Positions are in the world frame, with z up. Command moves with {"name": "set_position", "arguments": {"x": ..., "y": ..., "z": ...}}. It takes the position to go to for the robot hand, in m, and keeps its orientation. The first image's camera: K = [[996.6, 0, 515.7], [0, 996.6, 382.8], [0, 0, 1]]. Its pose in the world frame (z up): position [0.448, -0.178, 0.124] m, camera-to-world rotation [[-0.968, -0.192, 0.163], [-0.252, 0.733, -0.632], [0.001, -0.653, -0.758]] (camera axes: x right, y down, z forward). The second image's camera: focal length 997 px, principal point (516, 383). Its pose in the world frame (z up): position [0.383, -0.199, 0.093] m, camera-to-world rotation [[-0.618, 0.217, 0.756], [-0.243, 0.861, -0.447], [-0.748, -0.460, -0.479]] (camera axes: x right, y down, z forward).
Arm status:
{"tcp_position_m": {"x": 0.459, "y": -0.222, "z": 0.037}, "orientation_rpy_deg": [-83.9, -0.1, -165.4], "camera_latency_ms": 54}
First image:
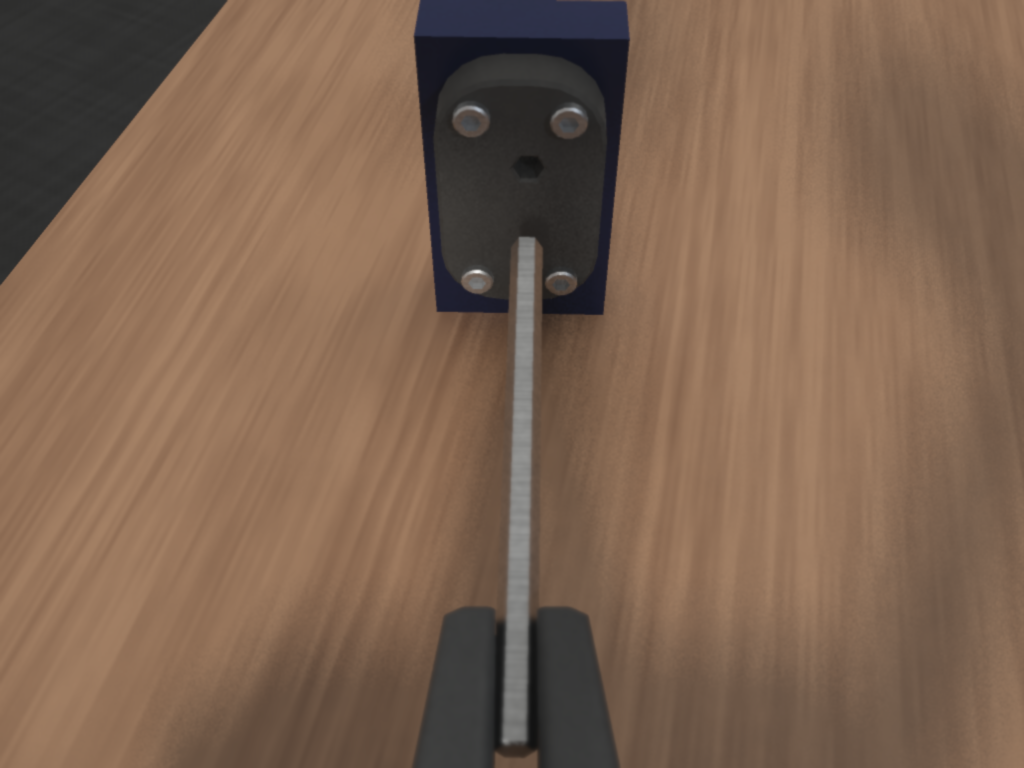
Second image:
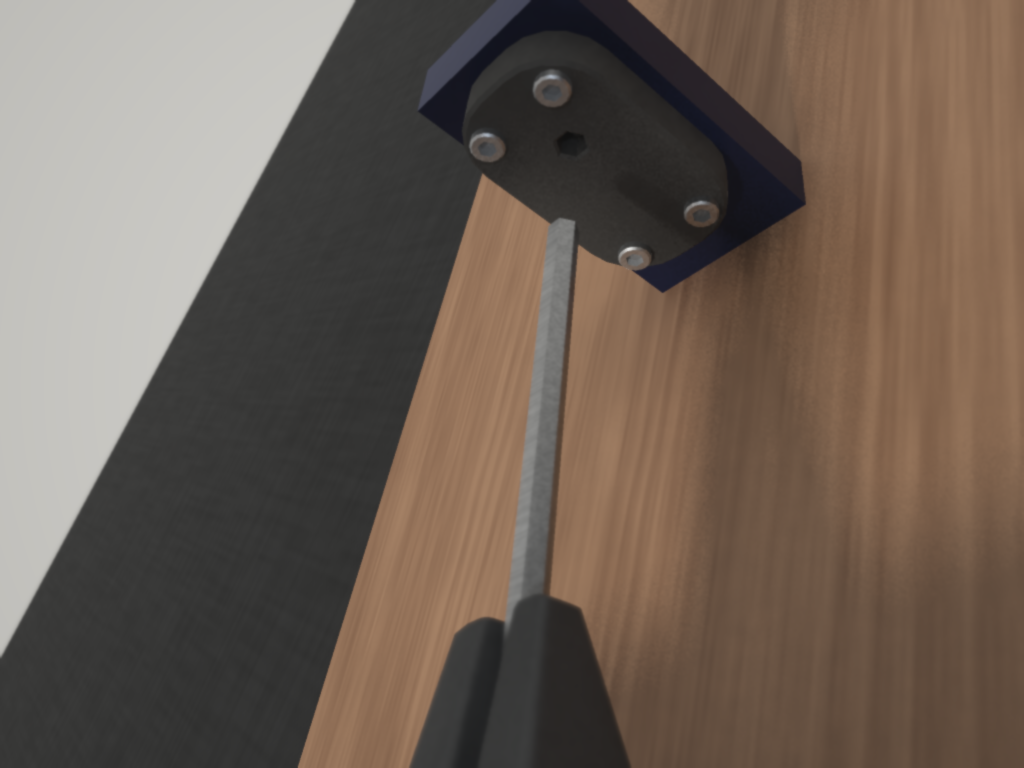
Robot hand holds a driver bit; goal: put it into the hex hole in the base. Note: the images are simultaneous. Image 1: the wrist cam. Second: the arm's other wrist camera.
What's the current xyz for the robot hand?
{"x": 0.459, "y": -0.222, "z": 0.037}
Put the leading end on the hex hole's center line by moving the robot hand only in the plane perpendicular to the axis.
{"name": "set_position", "arguments": {"x": 0.459, "y": -0.222, "z": 0.037}}
